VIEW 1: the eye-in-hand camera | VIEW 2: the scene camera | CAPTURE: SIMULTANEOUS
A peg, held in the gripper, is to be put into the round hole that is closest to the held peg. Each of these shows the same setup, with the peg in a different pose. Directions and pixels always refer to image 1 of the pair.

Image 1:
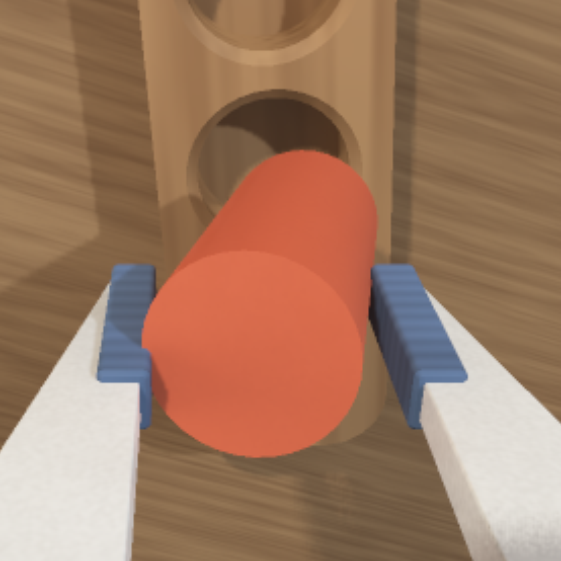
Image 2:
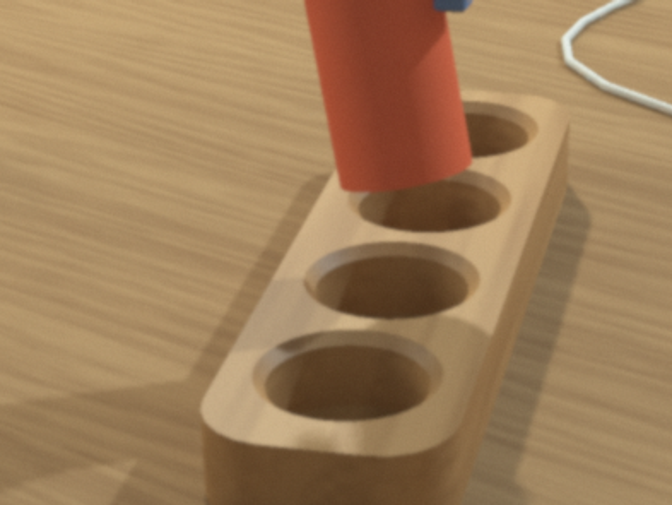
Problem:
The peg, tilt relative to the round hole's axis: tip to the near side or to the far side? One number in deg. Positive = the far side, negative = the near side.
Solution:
12
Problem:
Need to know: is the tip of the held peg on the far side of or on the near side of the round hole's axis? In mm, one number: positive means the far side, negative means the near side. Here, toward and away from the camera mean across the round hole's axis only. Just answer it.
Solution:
0.9
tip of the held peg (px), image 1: [303, 223]
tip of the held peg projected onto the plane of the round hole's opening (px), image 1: [289, 176]

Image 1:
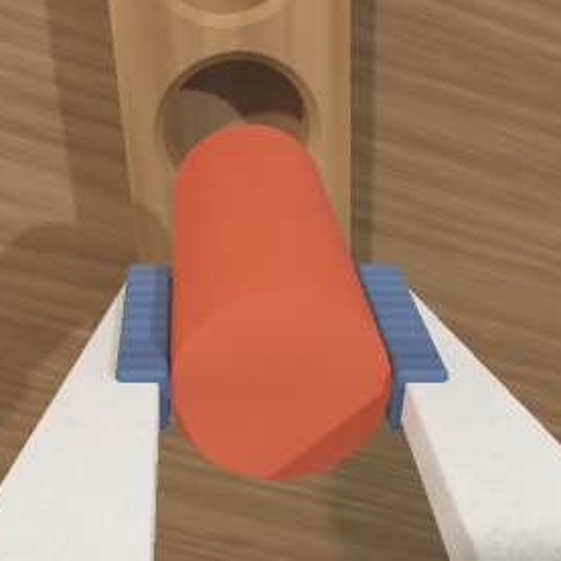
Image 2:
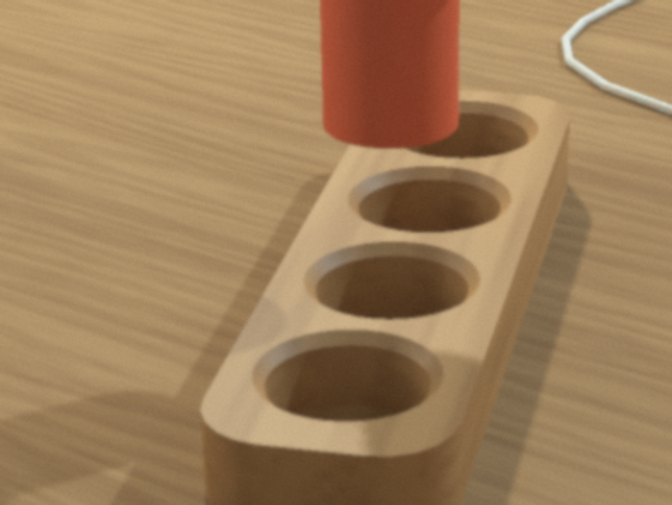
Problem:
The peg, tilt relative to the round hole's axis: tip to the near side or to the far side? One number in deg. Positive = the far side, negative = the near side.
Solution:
0
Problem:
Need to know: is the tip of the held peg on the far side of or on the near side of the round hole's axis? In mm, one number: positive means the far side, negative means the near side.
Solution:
0.0
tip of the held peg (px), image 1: [247, 195]
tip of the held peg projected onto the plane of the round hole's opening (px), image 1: [237, 135]

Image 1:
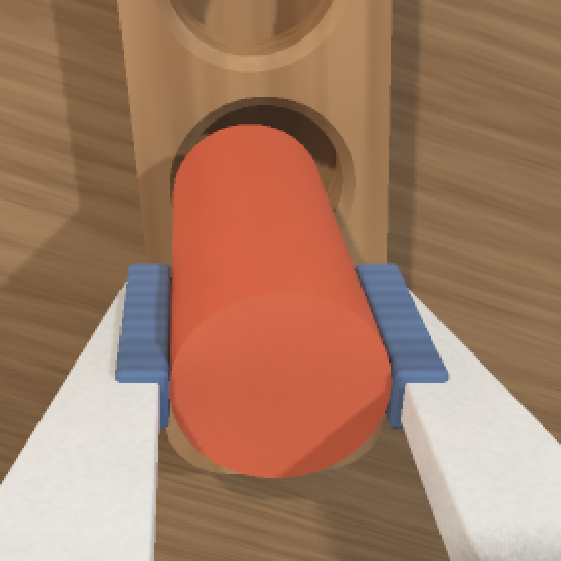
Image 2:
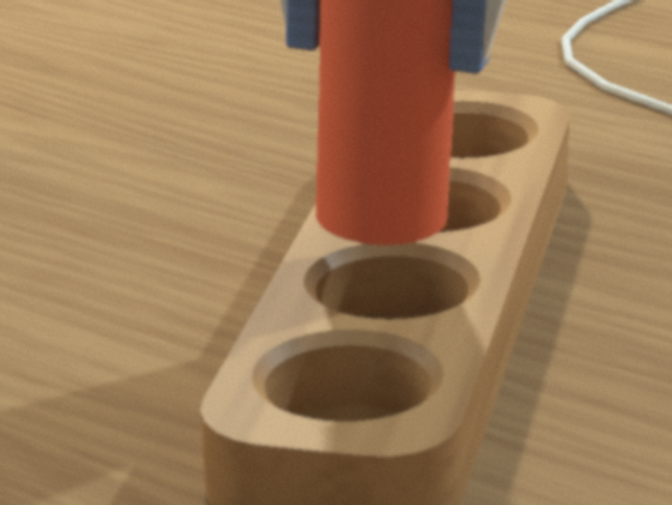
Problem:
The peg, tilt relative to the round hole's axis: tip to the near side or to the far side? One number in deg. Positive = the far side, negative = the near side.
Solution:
0
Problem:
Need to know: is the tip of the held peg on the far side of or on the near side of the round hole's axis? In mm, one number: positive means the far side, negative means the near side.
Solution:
-3.0
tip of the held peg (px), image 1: [247, 195]
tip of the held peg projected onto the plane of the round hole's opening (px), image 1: [246, 171]

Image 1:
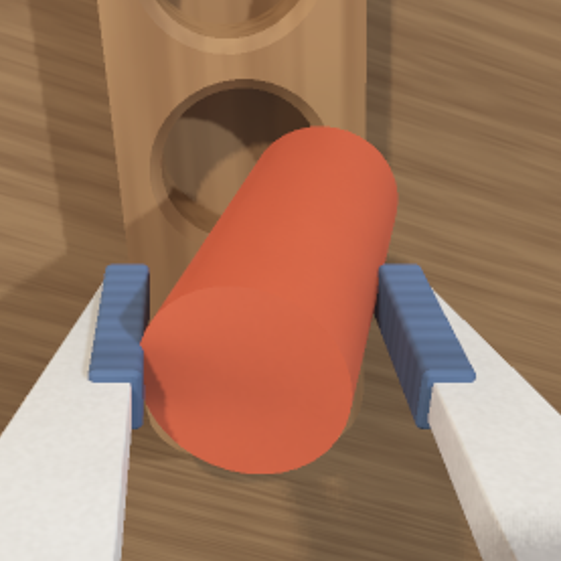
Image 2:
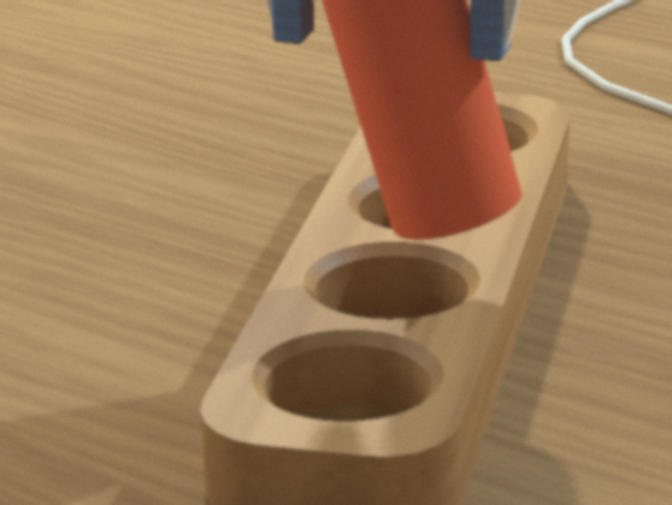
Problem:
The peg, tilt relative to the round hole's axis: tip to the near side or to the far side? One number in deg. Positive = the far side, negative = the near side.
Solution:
5
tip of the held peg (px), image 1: [321, 198]
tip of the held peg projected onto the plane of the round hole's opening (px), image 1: [310, 166]
